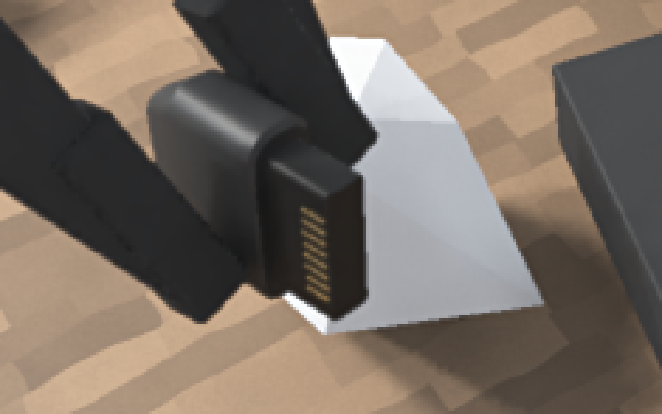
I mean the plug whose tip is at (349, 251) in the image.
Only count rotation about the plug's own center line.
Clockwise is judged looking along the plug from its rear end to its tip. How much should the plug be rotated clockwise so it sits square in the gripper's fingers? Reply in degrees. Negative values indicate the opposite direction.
22
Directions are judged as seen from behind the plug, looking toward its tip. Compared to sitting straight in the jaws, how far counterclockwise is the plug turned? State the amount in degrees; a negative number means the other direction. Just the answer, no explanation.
22
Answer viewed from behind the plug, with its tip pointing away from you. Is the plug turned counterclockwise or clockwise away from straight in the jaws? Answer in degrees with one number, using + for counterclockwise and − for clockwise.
22
